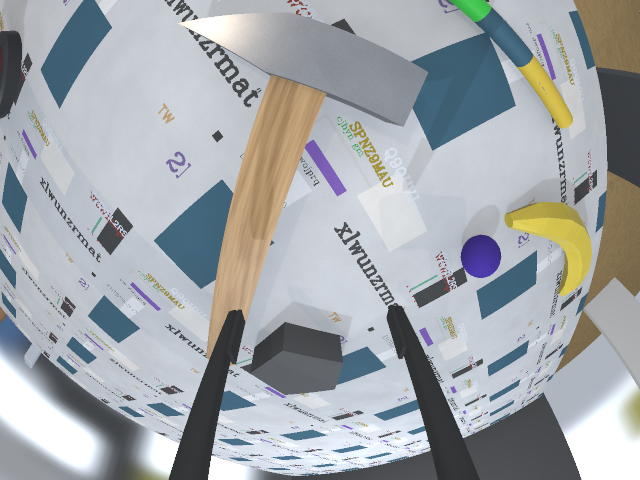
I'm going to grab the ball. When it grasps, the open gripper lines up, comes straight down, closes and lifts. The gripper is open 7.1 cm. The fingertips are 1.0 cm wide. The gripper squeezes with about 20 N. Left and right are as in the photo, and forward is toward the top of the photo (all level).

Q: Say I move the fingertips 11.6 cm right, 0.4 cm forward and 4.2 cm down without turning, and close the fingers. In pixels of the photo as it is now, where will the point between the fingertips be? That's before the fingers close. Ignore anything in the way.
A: (477, 253)

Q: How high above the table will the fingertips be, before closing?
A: 1.2 cm

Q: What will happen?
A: It's held firmly, and lifts cleanly.
